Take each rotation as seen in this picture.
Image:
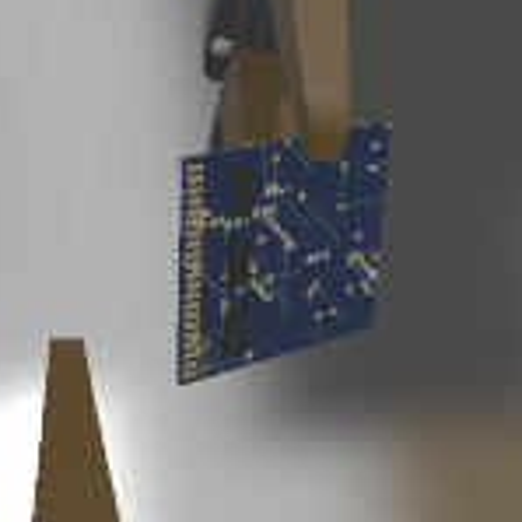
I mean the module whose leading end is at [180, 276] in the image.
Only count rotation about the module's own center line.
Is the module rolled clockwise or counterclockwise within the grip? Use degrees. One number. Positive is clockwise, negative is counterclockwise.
-18

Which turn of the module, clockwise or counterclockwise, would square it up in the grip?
clockwise
